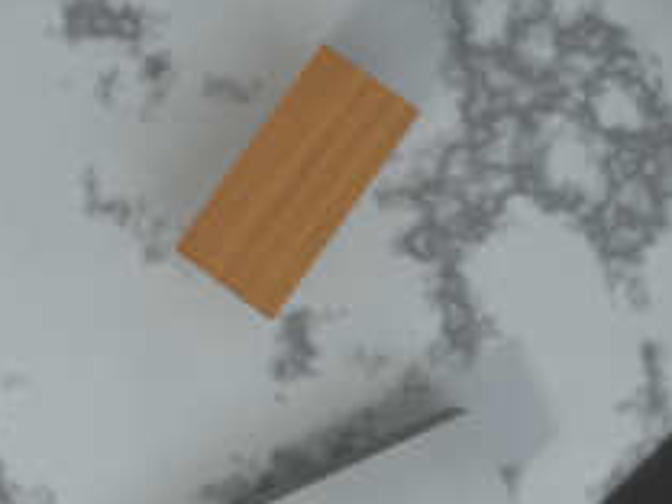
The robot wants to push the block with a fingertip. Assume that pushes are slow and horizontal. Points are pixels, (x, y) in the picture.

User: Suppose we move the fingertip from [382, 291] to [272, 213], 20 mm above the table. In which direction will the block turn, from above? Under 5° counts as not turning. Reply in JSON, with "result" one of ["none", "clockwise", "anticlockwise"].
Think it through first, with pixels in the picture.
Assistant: In the picture, it goes mostly left.
The center of mass is at [295, 185].
The push's line passes below the center of mass.
Pushing left, below the center of mass, turns it clockwise.
Answer: {"result": "clockwise"}
